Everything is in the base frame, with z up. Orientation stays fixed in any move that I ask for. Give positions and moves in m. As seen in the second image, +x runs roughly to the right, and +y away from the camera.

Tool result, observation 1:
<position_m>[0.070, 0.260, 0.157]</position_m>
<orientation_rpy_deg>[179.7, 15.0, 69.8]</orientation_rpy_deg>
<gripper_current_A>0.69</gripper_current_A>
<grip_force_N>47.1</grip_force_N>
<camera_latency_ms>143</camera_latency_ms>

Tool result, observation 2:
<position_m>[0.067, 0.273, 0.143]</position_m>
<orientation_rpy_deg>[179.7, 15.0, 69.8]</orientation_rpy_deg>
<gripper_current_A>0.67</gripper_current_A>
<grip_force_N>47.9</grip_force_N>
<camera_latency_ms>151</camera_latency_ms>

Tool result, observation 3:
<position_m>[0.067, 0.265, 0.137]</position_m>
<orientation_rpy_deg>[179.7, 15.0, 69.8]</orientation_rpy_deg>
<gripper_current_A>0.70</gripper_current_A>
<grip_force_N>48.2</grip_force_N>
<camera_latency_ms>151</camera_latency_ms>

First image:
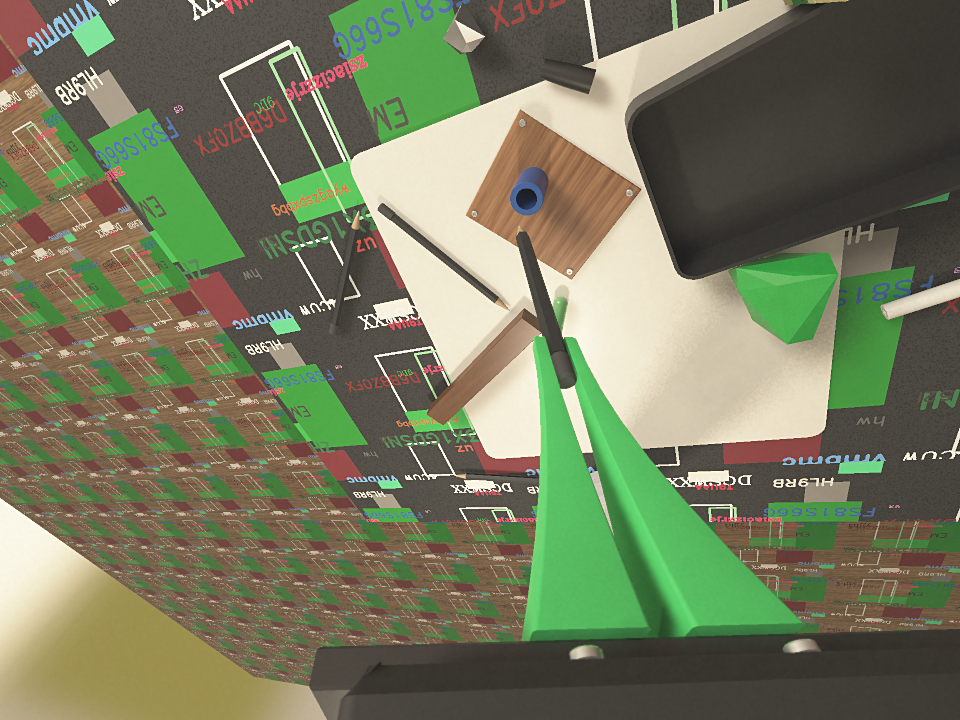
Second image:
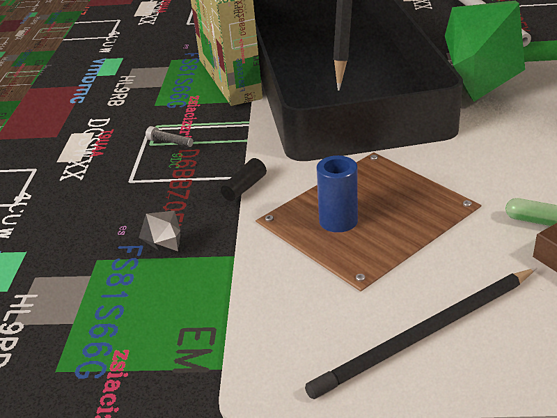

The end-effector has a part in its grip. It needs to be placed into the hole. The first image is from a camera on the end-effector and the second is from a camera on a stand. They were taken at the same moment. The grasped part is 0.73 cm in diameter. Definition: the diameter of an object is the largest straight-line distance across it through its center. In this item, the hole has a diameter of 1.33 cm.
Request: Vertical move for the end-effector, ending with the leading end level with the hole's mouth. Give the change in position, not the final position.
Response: [0.000, 0.000, -0.042]
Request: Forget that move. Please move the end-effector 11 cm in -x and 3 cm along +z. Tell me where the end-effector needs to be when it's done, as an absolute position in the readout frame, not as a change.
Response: [-0.043, 0.265, 0.167]
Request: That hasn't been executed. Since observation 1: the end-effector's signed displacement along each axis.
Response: [-0.003, 0.005, -0.020]
